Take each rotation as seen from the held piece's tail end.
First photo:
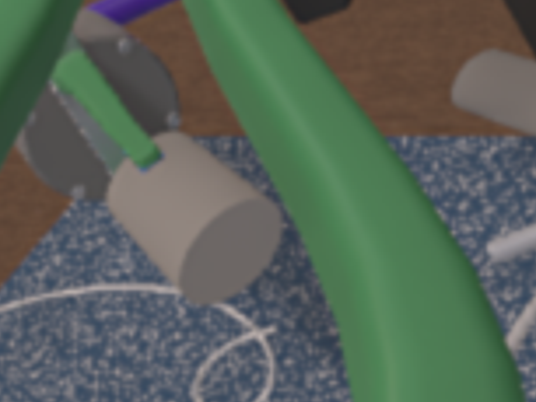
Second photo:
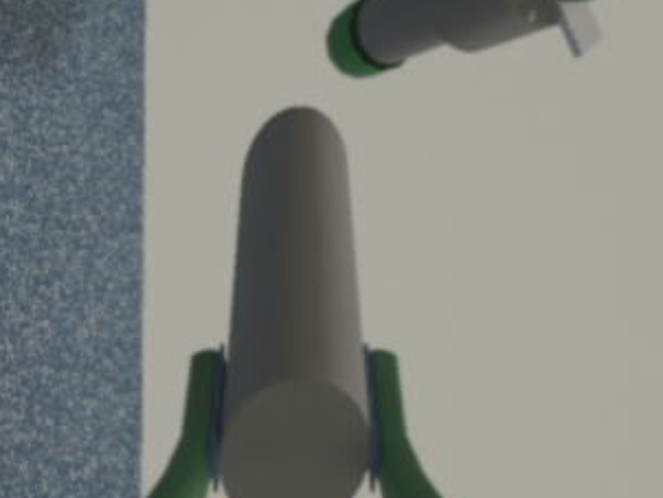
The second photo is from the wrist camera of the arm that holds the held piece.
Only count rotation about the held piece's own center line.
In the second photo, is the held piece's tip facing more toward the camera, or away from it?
away

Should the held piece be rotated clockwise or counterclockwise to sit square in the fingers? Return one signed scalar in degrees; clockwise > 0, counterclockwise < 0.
-6
